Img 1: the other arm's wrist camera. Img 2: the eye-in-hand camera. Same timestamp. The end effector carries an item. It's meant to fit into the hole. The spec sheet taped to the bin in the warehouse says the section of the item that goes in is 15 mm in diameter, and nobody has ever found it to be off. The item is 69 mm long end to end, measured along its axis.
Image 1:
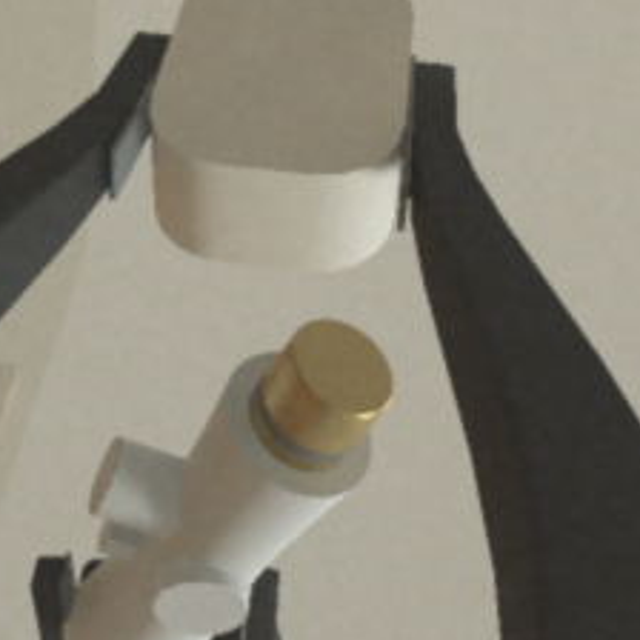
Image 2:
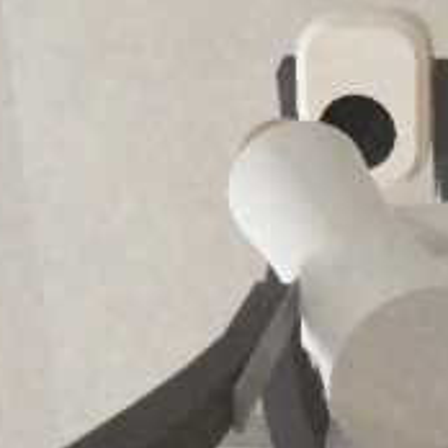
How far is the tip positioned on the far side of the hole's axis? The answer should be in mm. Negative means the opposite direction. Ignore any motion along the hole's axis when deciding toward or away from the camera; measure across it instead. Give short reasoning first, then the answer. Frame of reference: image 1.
Image 1: tip at (344,365), hole at (287,199)
Image 2: tip at (280,160), hole at (356,133)
Let g be the gap along the axis, d the offset away from image 1's camera, and s the offset to the right in image 1
s ≈ 8.1 mm
In image 1 it looks 20.5 mm out along the axis: 0.68 g - 0.73 d + 0.03 s = 20.5
In image 2 it looks 10.1 mm out along the axis: 0.27 g - 0.85 d + 0.45 s = 10.1
Solving: g = 32.8 mm, d = 2.8 mm
So: 2.8

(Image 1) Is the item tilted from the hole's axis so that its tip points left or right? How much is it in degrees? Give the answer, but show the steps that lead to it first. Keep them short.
Tip at (344,365)
50 mm back along its center line: (182,568)
If it were straight, that would be at (324,564)
The difference has a component of 139.2 px left
At about 6.69 px/mm, that's 139.2 / 6.69 = 20.8 mm
Its back end leans asin(20.8 / 50) = 25° that way, so its tip points right
So: right, 25 degrees

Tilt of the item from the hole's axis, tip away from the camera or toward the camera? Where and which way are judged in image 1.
away
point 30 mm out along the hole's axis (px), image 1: (279,366)
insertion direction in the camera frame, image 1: [0.08, -0.78, -0.62]
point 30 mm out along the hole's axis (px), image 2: (331,175)
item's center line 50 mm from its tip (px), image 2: (372,297)
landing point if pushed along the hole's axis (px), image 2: (315,117)
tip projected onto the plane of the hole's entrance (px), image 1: (362,187)

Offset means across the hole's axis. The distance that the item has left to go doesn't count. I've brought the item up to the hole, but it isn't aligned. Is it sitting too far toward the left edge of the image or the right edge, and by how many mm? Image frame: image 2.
The left edge, 7.9 mm

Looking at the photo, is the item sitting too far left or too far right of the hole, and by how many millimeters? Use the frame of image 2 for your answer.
Too far left, 7.9 mm
